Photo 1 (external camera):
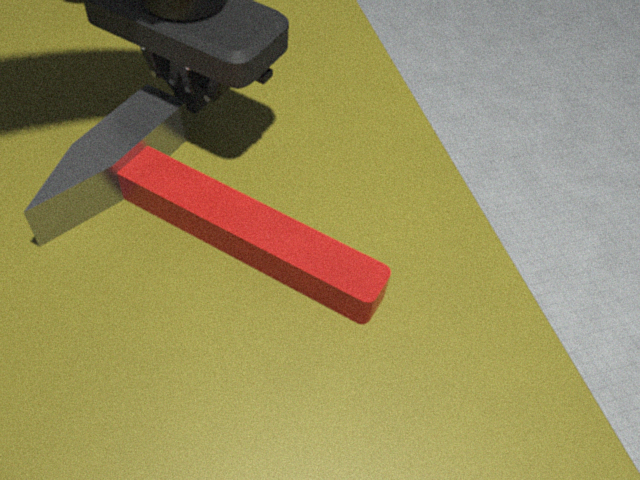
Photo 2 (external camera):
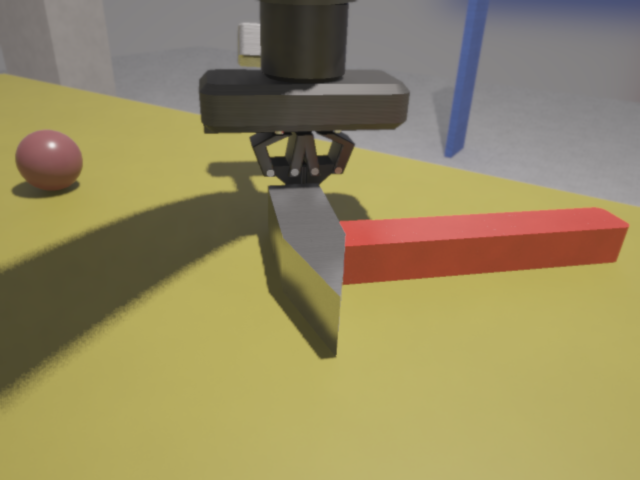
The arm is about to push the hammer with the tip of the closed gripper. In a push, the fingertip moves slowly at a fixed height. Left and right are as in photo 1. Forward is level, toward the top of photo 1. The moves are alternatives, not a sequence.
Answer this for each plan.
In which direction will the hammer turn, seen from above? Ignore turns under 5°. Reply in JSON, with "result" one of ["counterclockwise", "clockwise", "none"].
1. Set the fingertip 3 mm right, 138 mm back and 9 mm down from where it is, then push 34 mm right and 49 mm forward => {"result": "counterclockwise"}
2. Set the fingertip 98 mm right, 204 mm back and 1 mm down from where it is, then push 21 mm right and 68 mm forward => {"result": "counterclockwise"}
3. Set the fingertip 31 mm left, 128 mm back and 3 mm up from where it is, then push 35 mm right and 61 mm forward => {"result": "counterclockwise"}
